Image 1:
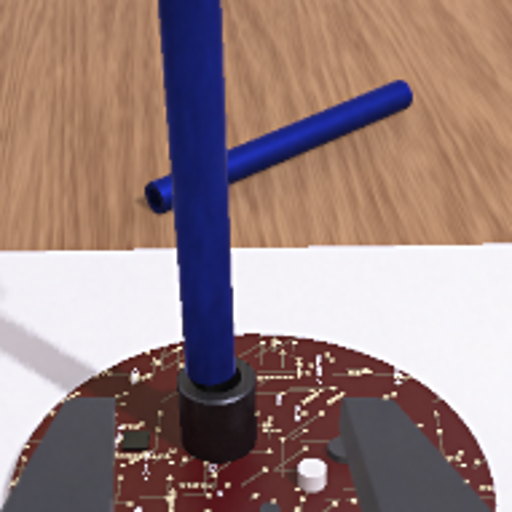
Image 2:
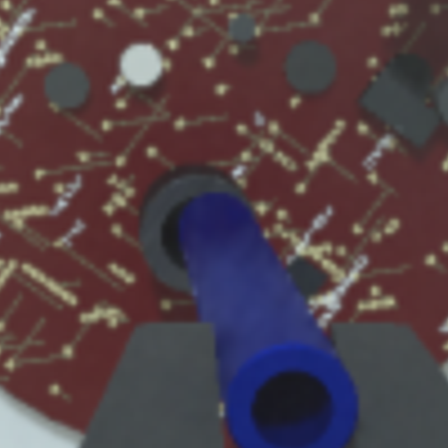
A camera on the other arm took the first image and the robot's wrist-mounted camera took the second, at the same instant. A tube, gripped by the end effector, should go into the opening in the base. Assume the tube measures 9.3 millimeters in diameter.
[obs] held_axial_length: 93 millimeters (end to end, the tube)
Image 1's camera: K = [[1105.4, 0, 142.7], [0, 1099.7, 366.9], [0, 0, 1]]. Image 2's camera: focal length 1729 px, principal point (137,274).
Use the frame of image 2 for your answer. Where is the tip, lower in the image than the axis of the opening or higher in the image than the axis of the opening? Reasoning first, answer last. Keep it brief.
Tip at (216,229), opening at (199,235)
Gap along the axis ≈ 3.7 mm
Pushed straight in, it lands at (215,225)
Its miss has a component of 9.8 px toward the top of the picture
Scale that way ≈ 7.96 px/mm
Offset = 9.8 / 7.96 = 1.2 mm
So: higher
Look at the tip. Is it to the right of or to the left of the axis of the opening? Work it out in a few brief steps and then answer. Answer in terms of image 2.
Tip at (216,229), opening at (199,235)
Gap along the axis ≈ 3.7 mm
Pushed straight in, it lands at (215,225)
Its miss has a component of 15.2 px to the right
Scale that way ≈ 8.03 px/mm
Offset = 15.2 / 8.03 = 1.9 mm
So: right
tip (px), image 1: (210,368)
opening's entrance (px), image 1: (216,376)
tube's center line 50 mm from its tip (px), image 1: (196,124)
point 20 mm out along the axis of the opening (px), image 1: (211,291)
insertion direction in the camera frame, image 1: [0.08, 0.77, 0.63]
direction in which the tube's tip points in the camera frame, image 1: [0.08, 0.77, 0.63]
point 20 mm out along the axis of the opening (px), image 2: (207,259)
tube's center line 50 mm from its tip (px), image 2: (246,301)
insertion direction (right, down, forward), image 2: [-0.01, -0.16, 0.99]
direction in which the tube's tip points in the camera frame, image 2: [-0.01, -0.16, 0.99]
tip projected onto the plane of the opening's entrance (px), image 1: (211,384)
